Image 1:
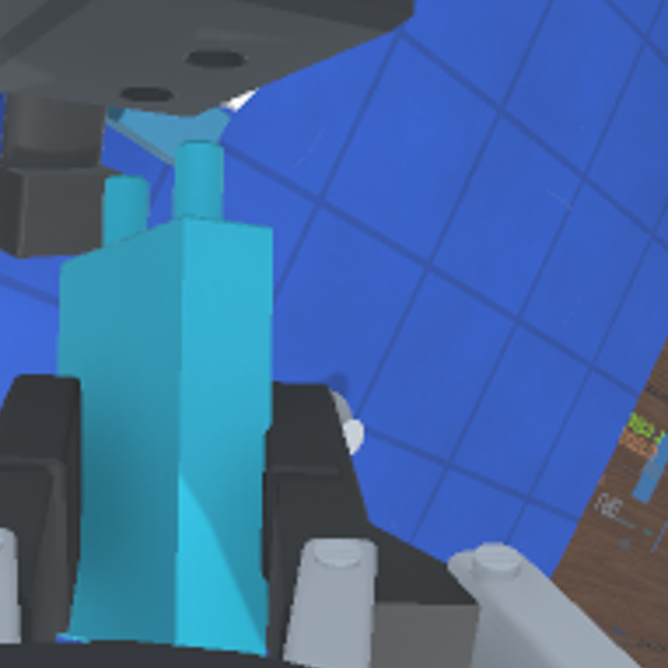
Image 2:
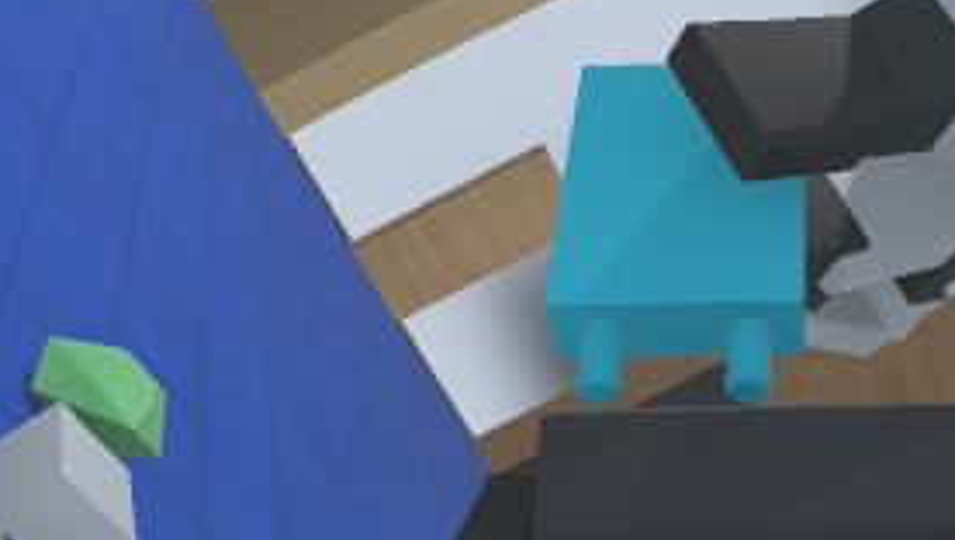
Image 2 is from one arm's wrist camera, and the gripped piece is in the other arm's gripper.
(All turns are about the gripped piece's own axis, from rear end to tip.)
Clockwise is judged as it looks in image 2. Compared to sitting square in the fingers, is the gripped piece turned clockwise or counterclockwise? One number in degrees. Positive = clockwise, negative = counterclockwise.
-29
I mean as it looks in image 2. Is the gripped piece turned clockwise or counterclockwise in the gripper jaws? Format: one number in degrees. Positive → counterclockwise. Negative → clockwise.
+29
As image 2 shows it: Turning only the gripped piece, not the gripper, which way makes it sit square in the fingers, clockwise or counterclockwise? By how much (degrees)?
clockwise, 29 degrees
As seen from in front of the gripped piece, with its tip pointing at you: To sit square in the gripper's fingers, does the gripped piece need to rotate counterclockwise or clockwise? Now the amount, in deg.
clockwise, 29 degrees
